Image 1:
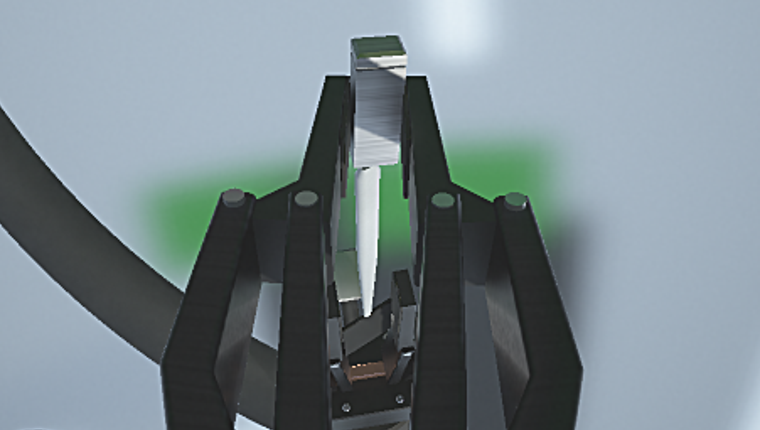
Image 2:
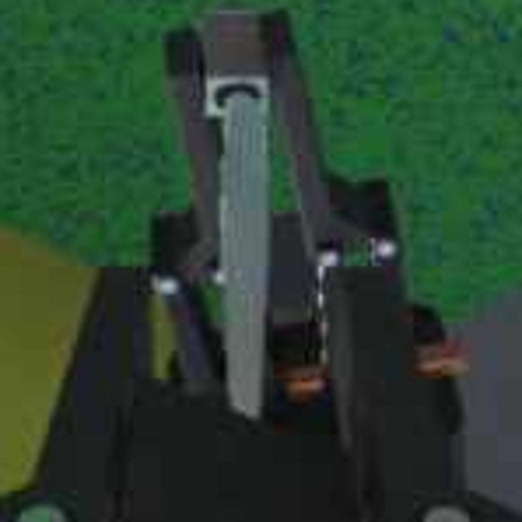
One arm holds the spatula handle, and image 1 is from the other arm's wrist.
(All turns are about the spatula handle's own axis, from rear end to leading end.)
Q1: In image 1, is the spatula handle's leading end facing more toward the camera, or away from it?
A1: Toward
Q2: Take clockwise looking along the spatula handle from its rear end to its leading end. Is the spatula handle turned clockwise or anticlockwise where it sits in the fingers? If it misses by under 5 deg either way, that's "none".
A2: Clockwise
